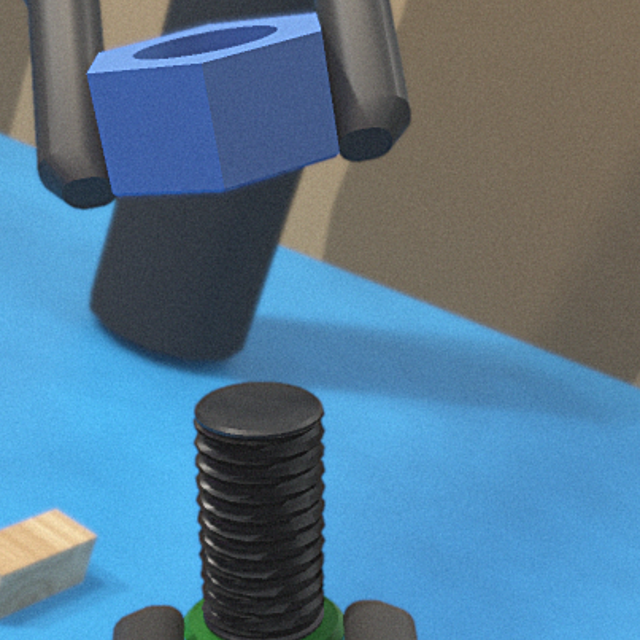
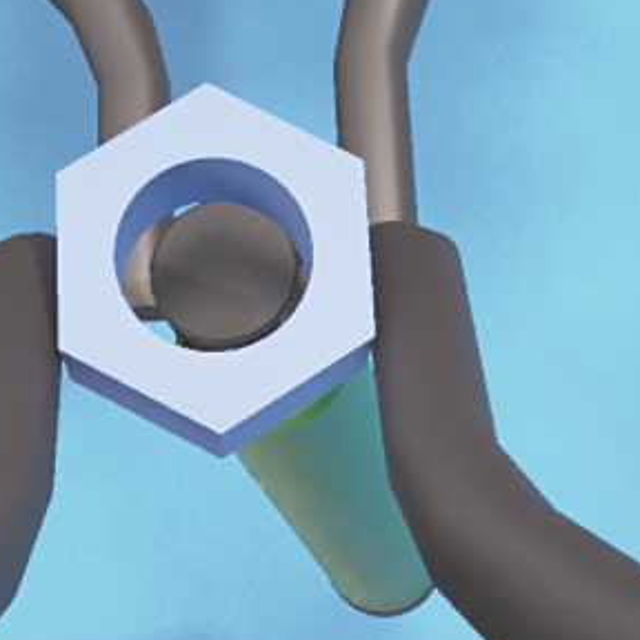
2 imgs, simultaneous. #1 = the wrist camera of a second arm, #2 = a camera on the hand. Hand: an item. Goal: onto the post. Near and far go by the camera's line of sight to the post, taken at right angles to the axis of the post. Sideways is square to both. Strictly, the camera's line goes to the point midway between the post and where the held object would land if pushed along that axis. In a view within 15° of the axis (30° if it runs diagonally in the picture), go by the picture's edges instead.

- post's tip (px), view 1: [258, 404]
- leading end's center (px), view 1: [227, 163]
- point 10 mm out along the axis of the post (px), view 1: [255, 274]
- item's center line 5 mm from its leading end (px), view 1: [214, 93]
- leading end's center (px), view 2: [214, 291]
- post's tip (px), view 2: [223, 268]
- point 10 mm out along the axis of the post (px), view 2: [197, 222]
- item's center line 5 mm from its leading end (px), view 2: [214, 269]
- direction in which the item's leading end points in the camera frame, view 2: [0.00, 0.33, 0.94]
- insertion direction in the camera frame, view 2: [0.16, 0.37, 0.92]
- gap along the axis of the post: 0.0163 m
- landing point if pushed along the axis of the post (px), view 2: [256, 361]
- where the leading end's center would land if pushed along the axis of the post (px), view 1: [234, 373]
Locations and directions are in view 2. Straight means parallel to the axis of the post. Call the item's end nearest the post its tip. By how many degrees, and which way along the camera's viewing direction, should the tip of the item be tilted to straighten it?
6° toward the camera
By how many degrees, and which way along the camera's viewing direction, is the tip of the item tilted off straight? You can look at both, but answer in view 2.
6° away from the camera
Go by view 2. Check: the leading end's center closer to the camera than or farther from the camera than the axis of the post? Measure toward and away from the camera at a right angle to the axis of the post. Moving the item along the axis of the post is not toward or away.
closer
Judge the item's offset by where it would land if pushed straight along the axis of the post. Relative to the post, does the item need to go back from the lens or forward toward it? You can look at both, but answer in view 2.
Back from the lens, 6.3 mm.
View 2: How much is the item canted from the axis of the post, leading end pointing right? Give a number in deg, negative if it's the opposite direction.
-6
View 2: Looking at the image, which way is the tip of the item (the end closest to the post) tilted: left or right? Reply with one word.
left
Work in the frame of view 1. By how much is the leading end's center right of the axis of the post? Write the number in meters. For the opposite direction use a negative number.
-0.0018
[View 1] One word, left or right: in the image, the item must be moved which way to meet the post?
right
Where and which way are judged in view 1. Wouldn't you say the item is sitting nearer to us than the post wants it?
No
